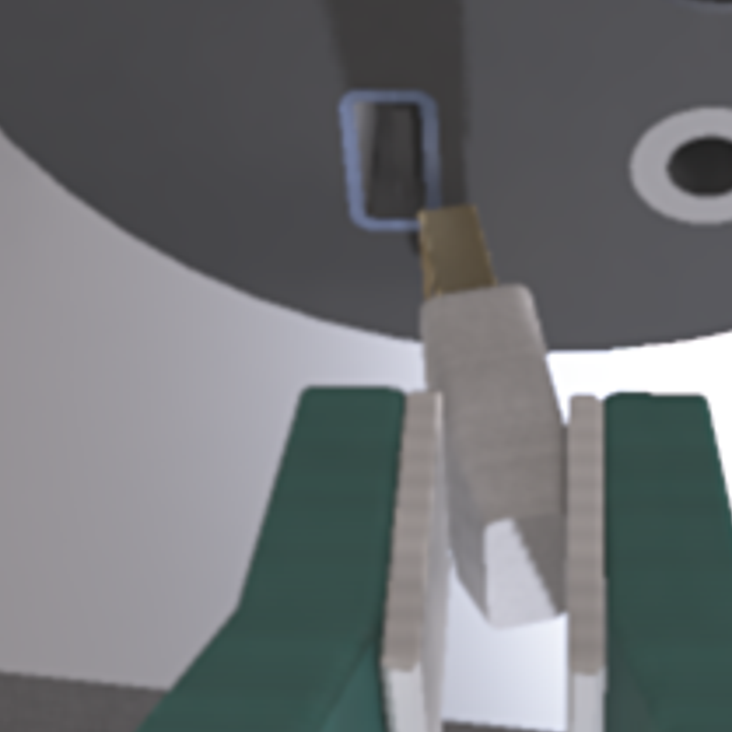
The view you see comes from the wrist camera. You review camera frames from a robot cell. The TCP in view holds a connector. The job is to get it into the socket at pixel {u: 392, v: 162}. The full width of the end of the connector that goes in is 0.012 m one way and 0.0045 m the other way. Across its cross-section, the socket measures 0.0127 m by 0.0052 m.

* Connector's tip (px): [449, 258]
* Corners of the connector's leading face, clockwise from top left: [418, 209], [474, 201], [478, 304], [425, 312]
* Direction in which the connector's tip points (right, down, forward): [-0.20, -0.66, 0.73]
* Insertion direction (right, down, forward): [0.03, -0.67, 0.74]
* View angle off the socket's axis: 43°
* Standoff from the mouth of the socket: 2 mm
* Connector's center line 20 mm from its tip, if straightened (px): [434, 455]
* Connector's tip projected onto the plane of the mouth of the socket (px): [450, 239]

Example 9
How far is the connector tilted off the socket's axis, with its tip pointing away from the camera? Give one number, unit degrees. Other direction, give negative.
1

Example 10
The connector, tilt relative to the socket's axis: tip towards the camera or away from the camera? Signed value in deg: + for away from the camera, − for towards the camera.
1

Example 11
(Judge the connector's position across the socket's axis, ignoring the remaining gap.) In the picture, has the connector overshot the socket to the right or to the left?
It has overshot to the right.

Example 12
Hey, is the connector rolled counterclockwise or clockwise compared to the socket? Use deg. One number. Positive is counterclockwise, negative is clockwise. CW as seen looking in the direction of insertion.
0

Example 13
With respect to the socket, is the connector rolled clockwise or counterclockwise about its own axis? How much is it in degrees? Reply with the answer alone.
0°

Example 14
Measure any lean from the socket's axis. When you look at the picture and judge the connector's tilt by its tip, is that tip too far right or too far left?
The tip is too far left.

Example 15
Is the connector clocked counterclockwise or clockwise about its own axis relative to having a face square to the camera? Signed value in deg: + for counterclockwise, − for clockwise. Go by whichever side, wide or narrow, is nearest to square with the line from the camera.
-7

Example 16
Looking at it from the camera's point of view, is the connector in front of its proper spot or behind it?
behind
